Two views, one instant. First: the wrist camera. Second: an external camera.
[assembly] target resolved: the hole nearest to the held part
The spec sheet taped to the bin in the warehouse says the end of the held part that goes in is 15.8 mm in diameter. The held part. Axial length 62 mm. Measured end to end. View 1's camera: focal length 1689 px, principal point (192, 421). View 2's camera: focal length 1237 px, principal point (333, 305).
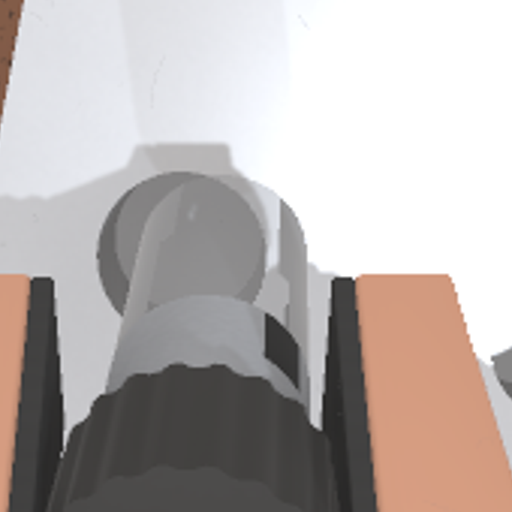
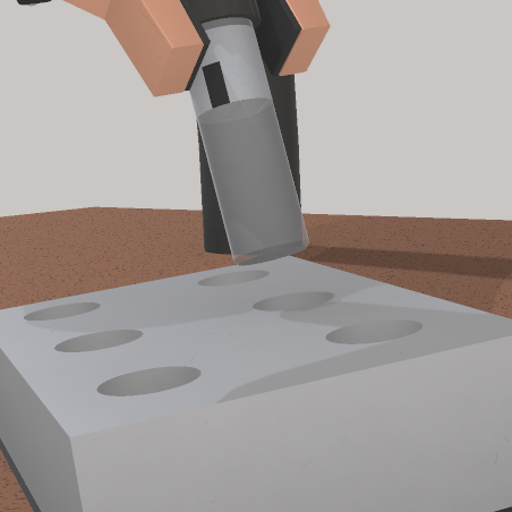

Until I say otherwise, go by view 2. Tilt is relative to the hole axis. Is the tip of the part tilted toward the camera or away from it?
toward
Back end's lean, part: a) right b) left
b
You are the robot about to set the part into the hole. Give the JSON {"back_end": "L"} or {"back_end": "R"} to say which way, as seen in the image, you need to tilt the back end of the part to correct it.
{"back_end": "R"}
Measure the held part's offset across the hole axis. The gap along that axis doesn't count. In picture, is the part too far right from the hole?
No
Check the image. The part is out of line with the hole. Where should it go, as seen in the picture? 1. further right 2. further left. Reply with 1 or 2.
1
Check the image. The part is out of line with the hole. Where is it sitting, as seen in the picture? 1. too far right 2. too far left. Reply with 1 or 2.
2
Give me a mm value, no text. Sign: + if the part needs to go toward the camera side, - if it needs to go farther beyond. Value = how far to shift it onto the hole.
-3
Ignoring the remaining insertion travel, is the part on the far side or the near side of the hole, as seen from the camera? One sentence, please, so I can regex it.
It is on the near side.
